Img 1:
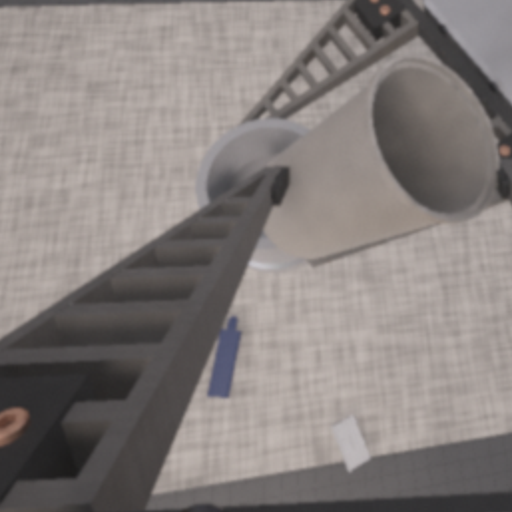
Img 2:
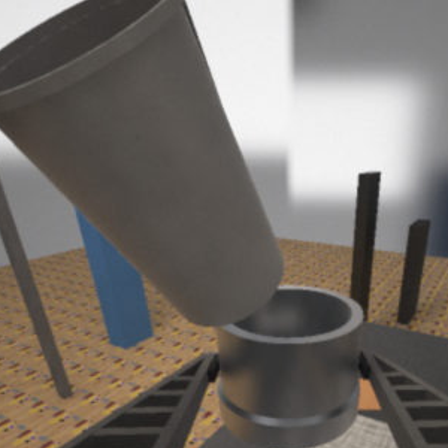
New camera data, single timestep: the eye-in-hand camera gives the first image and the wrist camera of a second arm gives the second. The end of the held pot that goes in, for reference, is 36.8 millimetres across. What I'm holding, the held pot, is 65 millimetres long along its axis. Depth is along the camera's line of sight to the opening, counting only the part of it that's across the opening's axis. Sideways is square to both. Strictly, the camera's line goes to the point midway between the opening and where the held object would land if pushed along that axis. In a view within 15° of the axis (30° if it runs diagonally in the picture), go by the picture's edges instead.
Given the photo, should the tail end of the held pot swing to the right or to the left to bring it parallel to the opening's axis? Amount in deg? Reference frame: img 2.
20° right
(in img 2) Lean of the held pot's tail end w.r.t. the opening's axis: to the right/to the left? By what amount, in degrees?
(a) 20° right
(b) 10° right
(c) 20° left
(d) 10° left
c
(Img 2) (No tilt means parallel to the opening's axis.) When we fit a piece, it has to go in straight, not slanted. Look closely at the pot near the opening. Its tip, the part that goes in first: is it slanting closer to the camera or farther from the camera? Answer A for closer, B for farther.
B
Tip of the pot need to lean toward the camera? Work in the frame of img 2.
Yes
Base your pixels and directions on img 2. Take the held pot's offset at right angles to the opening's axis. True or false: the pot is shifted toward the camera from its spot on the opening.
True
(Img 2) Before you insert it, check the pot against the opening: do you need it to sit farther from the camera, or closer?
Farther
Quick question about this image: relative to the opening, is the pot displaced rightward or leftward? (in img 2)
It's displaced leftward.
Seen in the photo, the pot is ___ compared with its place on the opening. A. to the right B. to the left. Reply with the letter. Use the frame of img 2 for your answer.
B
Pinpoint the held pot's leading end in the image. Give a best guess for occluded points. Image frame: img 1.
(306, 203)
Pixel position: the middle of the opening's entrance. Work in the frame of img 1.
(268, 180)
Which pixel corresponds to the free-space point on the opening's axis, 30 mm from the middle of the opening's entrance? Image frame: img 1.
(255, 146)
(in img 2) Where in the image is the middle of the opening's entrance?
(289, 309)
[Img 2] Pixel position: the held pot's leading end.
(228, 278)
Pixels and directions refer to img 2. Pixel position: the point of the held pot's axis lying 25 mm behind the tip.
(187, 214)
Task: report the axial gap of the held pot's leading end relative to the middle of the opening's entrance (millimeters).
12
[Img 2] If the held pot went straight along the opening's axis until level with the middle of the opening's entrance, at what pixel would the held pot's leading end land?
(231, 315)
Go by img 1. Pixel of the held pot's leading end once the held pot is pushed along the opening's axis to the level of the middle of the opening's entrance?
(308, 213)
